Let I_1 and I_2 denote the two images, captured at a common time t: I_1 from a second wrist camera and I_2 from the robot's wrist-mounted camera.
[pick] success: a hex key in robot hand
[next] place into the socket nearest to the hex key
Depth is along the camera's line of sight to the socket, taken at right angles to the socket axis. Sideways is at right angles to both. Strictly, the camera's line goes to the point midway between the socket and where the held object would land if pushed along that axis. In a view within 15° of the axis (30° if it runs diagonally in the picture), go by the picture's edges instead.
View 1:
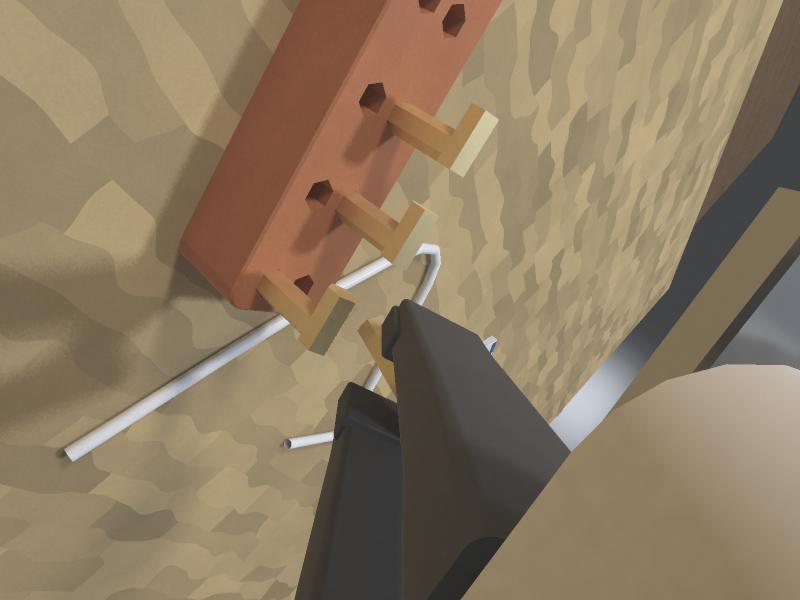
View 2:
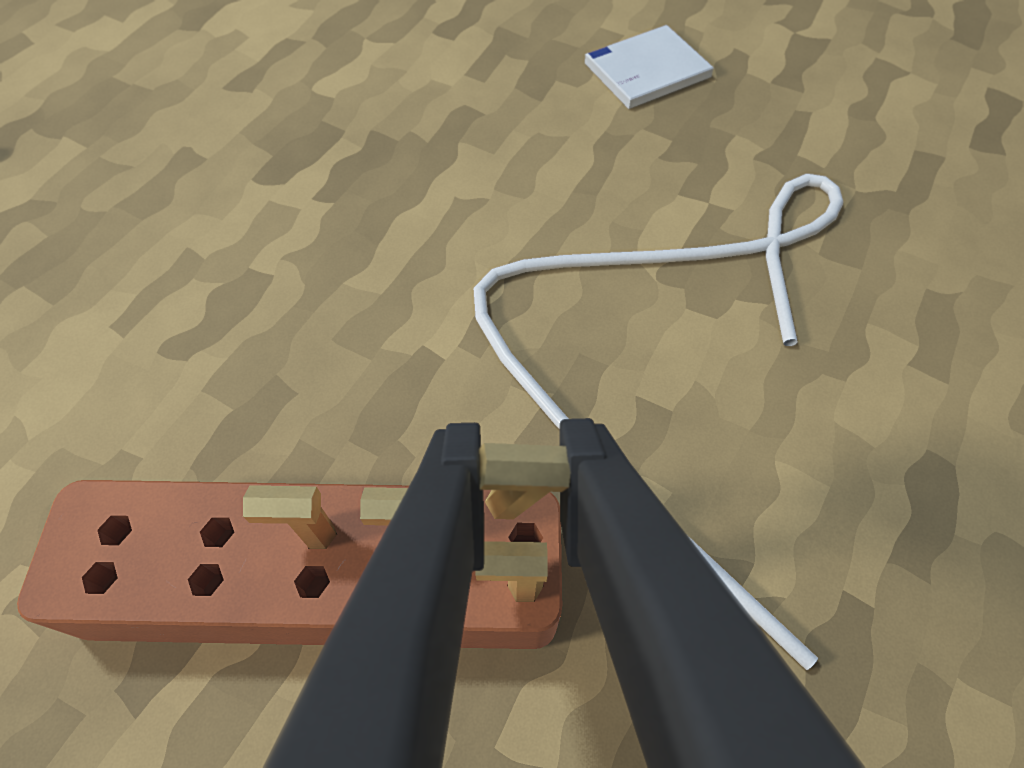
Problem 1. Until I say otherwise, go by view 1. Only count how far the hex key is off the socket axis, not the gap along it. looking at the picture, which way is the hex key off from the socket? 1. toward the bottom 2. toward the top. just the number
2
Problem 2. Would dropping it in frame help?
Yes
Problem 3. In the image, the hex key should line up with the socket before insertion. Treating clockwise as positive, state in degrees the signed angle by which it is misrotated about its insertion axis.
-3°
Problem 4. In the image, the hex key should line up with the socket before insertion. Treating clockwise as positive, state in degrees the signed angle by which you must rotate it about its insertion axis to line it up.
+3°
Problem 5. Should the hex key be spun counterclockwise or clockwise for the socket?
Clockwise
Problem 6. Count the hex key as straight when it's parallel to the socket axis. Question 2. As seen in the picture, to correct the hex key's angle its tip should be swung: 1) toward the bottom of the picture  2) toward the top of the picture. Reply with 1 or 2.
1
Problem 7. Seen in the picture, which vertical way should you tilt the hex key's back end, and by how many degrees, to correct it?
Up, 16°
